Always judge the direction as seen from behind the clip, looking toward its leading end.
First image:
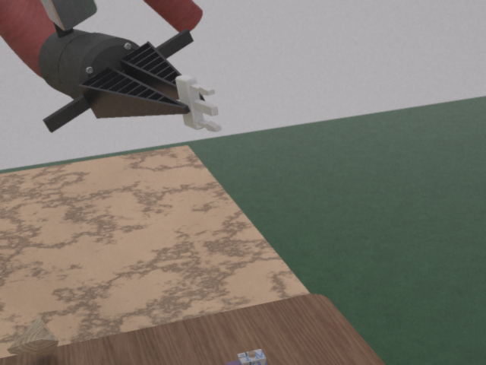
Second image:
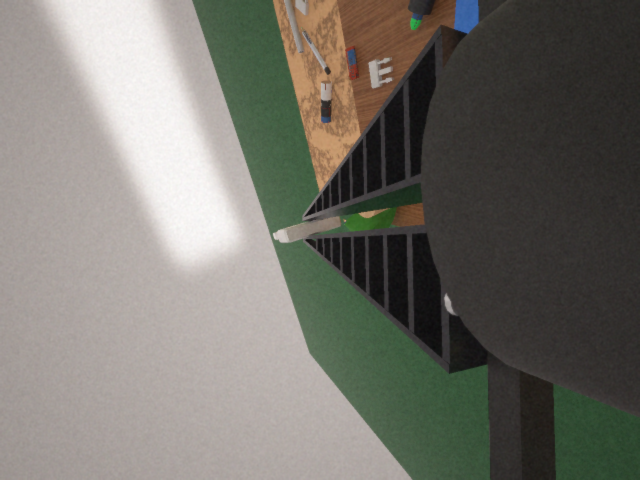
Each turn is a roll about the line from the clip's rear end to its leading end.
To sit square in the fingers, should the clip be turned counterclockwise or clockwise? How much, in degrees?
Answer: 16 degrees clockwise
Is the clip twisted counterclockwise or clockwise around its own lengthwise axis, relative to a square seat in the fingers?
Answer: Counterclockwise
